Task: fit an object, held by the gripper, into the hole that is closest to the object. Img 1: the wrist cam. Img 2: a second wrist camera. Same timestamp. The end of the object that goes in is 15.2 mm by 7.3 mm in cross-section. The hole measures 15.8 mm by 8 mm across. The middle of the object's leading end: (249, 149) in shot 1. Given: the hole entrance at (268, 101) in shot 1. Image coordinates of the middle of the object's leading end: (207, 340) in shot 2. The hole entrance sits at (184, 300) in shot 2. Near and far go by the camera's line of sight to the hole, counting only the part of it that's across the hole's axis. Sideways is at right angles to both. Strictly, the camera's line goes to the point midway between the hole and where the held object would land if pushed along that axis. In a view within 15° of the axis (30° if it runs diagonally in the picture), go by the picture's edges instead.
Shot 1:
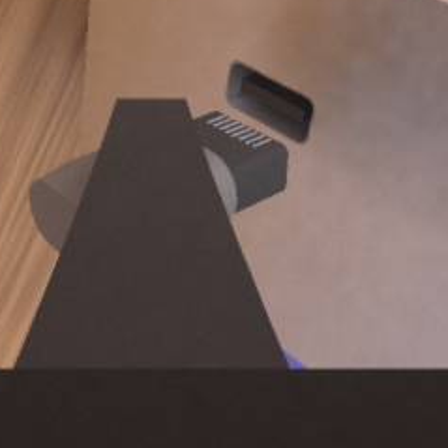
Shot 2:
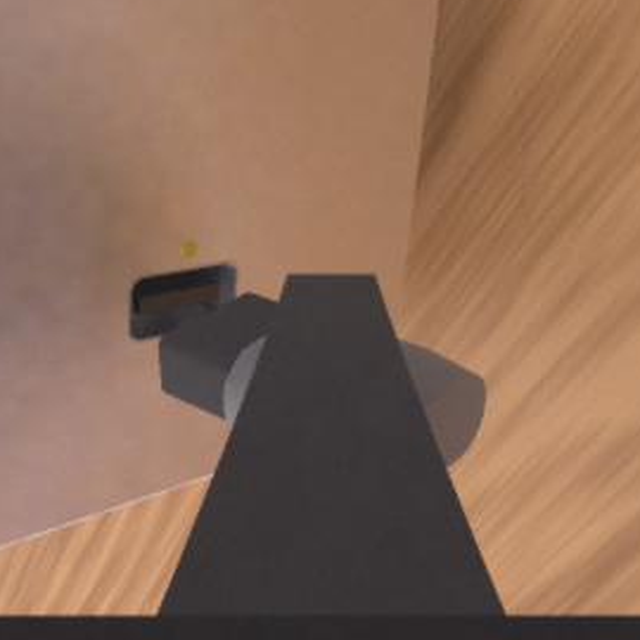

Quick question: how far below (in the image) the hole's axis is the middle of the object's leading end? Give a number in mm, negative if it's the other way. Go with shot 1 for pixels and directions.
4.7
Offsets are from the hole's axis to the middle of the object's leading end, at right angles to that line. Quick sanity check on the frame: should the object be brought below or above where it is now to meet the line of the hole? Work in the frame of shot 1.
Above
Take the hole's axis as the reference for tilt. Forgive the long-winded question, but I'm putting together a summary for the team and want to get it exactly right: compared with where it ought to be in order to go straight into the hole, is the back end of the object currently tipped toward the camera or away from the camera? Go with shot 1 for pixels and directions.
Away
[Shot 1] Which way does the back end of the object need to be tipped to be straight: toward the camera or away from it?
The back end needs to be tipped toward the camera.
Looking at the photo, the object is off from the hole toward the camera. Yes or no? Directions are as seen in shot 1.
Yes
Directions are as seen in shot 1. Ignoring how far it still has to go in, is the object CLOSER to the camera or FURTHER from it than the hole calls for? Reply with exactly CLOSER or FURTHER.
CLOSER
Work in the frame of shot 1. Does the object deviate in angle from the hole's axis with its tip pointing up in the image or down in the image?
down
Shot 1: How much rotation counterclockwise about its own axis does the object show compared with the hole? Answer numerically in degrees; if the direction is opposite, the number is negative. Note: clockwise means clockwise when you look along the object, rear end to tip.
9
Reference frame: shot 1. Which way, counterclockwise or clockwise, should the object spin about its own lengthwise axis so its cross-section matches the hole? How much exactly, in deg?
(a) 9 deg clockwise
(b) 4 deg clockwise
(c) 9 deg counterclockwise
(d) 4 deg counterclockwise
a
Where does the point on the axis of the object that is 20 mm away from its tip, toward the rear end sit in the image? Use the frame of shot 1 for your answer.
(137, 196)
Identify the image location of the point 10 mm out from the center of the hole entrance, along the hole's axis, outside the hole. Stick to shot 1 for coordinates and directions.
(227, 123)
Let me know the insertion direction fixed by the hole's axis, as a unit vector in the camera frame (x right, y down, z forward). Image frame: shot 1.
[0.69, -0.32, 0.65]
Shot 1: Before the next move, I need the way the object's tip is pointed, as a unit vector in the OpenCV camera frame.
[0.78, -0.26, 0.56]
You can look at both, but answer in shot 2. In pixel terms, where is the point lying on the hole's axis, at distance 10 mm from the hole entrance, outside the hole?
(235, 326)
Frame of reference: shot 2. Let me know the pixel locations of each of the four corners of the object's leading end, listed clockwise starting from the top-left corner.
(155, 336), (252, 288), (254, 343), (160, 396)
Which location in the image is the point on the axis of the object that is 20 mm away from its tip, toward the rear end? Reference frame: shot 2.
(348, 397)
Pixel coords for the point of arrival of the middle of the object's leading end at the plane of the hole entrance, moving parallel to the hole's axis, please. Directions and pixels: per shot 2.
(145, 307)
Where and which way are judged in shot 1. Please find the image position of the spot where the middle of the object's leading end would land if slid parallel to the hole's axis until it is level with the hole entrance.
(299, 119)
